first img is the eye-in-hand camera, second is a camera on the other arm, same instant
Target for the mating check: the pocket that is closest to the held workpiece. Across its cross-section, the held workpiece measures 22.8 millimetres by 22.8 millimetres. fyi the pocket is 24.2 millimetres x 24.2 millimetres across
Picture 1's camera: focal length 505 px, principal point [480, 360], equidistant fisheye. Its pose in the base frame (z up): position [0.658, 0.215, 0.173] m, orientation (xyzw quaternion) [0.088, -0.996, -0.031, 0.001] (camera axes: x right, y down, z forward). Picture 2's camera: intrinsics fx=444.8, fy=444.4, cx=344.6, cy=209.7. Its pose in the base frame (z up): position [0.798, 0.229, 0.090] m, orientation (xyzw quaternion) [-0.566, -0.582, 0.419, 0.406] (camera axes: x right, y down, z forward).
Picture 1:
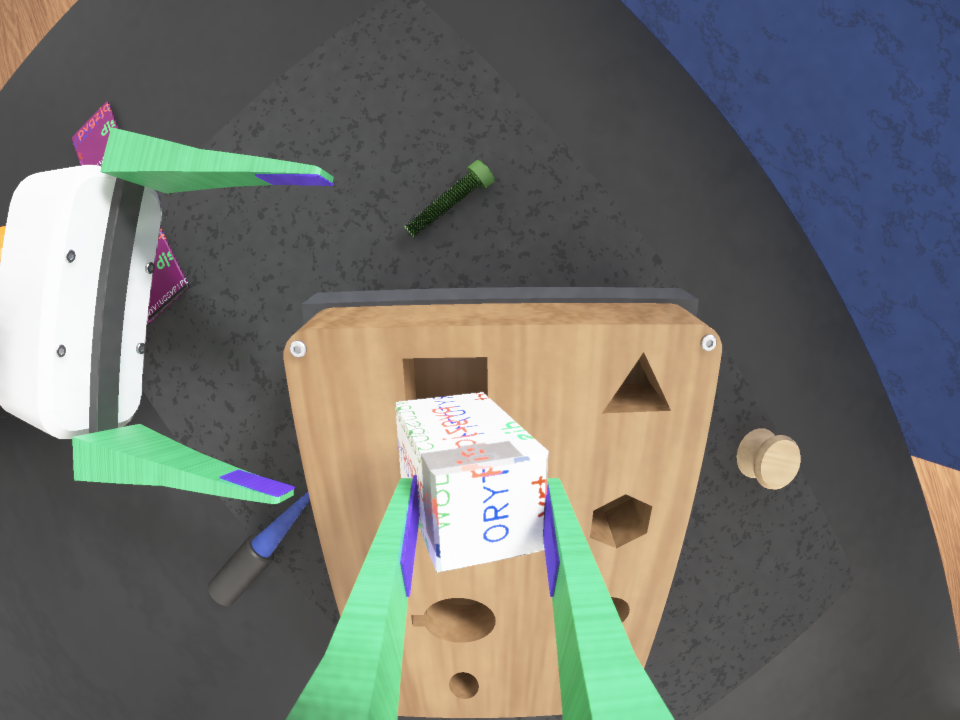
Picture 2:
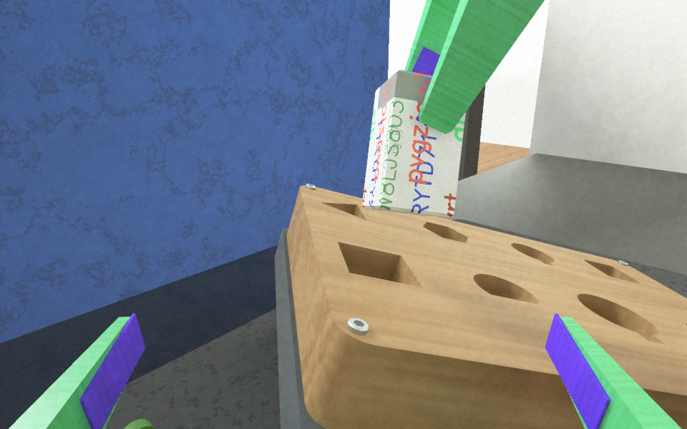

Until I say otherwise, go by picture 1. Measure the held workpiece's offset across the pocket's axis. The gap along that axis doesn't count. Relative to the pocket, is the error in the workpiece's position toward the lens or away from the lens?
Away from the lens
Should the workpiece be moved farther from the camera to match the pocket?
No
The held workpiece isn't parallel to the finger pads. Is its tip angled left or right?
left
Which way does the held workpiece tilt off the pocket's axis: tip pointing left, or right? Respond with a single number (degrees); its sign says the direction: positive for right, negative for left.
-17
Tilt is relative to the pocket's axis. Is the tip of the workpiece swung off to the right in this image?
No.
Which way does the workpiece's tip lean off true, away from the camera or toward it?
Away
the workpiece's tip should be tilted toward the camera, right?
yes
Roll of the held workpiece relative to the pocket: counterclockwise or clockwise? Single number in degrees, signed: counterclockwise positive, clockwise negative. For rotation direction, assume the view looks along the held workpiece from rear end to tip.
-1
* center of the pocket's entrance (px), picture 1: [446, 396]
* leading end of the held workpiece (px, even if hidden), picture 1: [440, 437]
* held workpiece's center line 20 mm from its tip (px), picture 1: [462, 470]
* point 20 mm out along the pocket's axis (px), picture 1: [441, 429]
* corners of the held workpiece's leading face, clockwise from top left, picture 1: [398, 404], [478, 395], [479, 467], [404, 479]
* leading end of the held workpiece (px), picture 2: [404, 212]
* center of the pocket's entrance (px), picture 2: [377, 263]
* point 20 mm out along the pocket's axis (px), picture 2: [396, 207]
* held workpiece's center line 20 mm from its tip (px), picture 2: [412, 150]
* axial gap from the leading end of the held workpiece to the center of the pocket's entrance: 1.91 cm
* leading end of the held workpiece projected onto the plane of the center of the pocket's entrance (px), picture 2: [386, 265]
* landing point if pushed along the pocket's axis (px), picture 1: [445, 406]
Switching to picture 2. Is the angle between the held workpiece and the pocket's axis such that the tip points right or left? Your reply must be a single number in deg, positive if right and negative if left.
12
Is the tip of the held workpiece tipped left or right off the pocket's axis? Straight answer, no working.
right
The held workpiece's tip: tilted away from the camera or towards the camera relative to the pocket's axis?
towards
